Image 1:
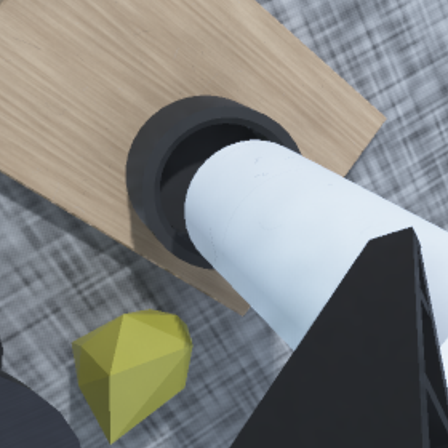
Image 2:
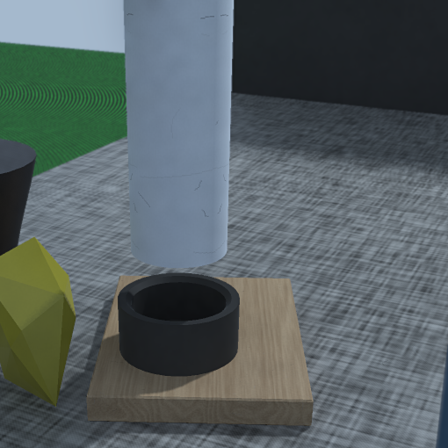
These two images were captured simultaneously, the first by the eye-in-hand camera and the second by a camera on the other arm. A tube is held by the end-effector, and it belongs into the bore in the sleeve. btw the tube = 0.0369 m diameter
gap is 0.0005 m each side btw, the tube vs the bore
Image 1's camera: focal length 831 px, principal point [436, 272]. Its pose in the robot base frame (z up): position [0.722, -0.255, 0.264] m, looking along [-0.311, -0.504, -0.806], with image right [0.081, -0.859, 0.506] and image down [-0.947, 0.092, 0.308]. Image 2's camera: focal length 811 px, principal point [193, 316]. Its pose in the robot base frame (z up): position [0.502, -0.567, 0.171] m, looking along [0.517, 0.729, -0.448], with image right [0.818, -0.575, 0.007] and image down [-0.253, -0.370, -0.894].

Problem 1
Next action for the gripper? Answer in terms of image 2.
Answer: It's lined up and straight, so guide it straight in.
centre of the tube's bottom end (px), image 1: [253, 208]
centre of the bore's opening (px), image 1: [228, 190]
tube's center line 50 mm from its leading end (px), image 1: [328, 264]
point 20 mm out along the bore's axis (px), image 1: [251, 207]
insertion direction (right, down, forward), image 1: [-0.51, -0.31, 0.81]
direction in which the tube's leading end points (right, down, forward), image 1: [-0.51, -0.31, 0.80]
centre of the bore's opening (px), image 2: [178, 297]
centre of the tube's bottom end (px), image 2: [179, 249]
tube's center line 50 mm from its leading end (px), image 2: [178, 118]
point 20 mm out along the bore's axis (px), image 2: [178, 250]
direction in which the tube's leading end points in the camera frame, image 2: [-0.01, 0.89, 0.45]
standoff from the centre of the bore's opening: 21 mm
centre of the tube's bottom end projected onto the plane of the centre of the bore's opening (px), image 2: [179, 297]
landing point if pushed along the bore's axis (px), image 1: [230, 190]
